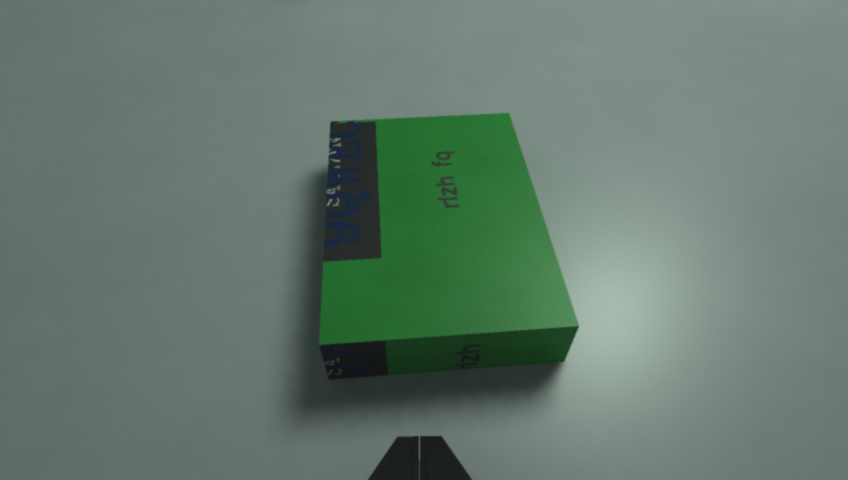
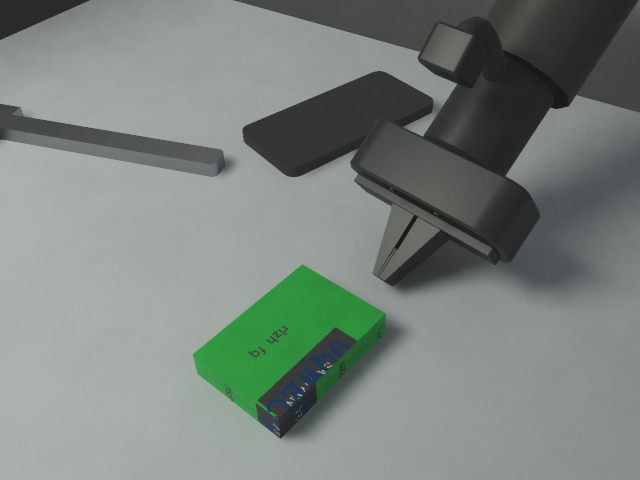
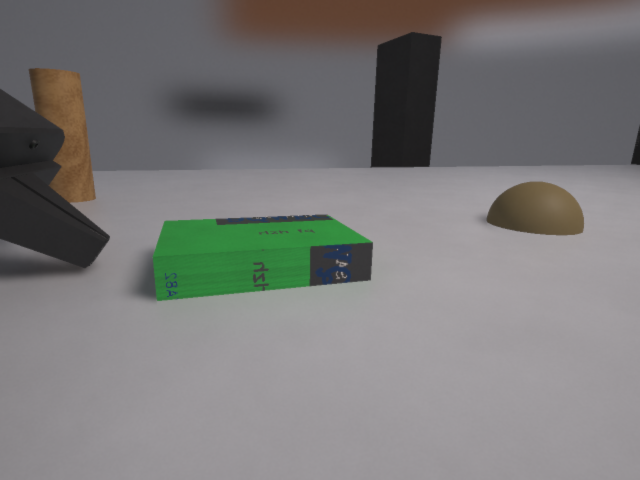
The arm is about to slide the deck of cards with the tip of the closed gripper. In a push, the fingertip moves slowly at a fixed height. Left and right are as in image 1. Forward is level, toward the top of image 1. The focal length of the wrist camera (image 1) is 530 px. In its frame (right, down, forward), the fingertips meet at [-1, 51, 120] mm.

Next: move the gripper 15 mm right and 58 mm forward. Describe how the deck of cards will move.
It slides, and turns counterclockwise by about 10° (seen from above).

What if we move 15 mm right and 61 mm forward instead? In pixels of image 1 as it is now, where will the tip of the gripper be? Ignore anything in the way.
[470, 257]

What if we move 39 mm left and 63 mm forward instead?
[294, 251]

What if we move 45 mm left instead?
[220, 464]

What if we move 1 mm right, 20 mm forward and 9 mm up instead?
[422, 365]
